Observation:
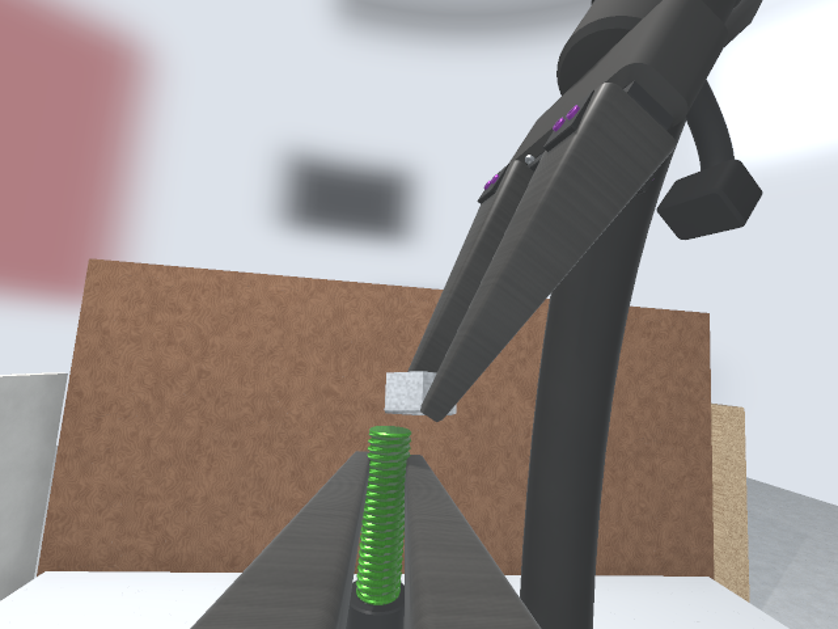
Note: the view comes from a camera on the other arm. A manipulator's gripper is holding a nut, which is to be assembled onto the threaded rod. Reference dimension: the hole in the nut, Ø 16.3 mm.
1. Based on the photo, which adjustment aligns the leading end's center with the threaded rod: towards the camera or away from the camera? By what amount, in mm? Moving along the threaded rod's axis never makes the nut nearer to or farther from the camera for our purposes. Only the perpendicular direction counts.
Can't tell exactly from this view: somewhere between 6 mm towards and 5 mm away. I'd look again from closer, or from another side.
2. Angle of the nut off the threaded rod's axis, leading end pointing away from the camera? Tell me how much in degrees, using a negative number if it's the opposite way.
-12
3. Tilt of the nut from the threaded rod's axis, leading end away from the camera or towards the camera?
towards
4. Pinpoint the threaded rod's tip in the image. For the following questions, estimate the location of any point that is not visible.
[390, 429]
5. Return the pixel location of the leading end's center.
[419, 413]
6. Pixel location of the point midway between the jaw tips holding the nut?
[415, 408]
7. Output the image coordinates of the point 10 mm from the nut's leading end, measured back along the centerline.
[420, 386]
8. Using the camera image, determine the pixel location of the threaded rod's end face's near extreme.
[389, 433]
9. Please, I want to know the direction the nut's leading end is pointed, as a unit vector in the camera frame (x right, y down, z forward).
[-0.03, 0.96, -0.29]
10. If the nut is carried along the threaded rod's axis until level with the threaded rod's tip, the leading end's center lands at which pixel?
[418, 429]
